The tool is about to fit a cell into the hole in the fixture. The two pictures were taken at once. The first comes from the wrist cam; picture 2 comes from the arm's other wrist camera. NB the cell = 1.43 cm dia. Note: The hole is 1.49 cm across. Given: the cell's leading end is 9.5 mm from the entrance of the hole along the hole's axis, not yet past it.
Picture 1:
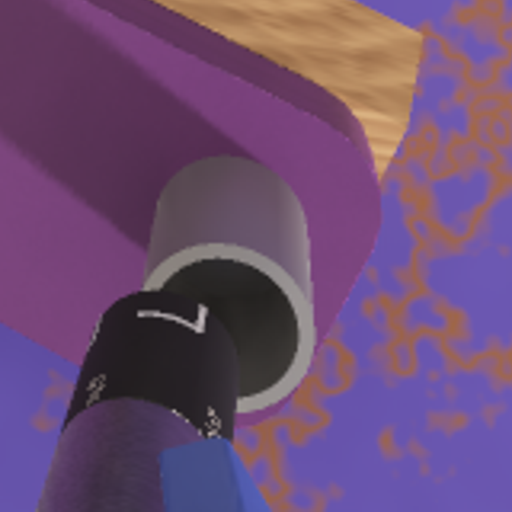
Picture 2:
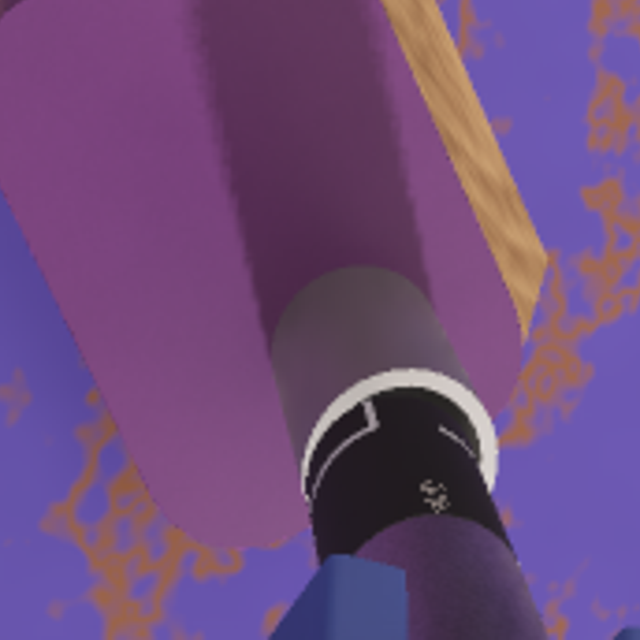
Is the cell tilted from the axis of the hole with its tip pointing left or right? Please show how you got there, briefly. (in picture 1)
Tip at (164, 359)
10 mm back along its center line: (150, 424)
If it were straight, that would be at (155, 423)
The difference has a component of 5.0 px left
At about 11.59 px/mm, that's 5.0 / 11.59 = 0.4 mm
Its rear end leans asin(0.4 / 10) = 2° that way, so its tip points right
Answer: Right
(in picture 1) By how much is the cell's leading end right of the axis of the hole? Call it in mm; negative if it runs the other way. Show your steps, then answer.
Tip at (164, 359), hole at (224, 328)
Gap along the axis ≈ 9.5 mm
Pushed straight in, it lands at (171, 308)
Its miss has a component of 55.0 px left
Scale that way ≈ 9.98 px/mm
Offset = 55.0 / 9.98 = 5.5 mm
Answer: -5.5
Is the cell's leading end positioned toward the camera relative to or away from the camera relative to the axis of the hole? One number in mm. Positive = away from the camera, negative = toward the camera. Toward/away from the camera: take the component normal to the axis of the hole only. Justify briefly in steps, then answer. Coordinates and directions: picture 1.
Picture 1: tip at (164, 359), hole at (224, 328)
Picture 2: tip at (390, 477), hole at (401, 466)
Let g be the gap along the axis, d the offset away from picture 1's camera, and s the offset to the right in picture 1
s ≈ -5.5 mm
In picture 1 it looks 3.5 mm out along the axis: 0.49 g + 0.87 d + 0.03 s = 3.5
In picture 2 it looks -1.1 mm across the axis (right is positive): -0.92 d + 0.4 s = -1.1
Solving: g = 9.6 mm, d = -1.2 mm
Answer: -1.2
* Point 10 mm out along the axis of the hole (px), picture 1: (221, 385)
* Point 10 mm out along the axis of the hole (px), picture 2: (426, 532)
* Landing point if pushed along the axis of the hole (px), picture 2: (368, 417)
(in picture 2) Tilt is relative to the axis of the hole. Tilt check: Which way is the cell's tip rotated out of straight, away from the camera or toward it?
The tip is rotated 2° away from the camera.
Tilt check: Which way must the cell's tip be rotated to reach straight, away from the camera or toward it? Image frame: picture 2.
The tip must be rotated 2° toward the camera.
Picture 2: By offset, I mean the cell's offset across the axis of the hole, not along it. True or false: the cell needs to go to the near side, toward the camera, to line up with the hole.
False
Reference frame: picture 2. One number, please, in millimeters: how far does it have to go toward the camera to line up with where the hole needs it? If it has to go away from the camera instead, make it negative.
-5.5 mm
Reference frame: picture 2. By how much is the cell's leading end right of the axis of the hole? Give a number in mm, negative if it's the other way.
-1.2
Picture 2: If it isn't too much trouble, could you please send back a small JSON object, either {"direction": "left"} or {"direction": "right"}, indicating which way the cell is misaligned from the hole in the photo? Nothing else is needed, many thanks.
{"direction": "left"}
